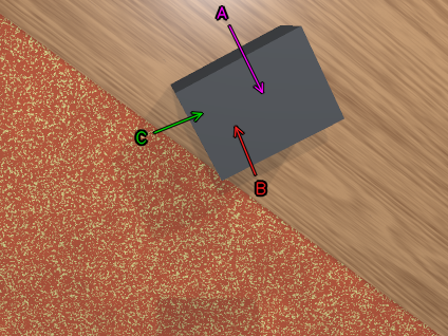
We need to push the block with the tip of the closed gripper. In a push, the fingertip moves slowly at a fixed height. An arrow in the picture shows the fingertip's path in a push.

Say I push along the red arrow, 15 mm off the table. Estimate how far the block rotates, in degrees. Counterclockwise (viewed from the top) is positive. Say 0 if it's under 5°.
-22
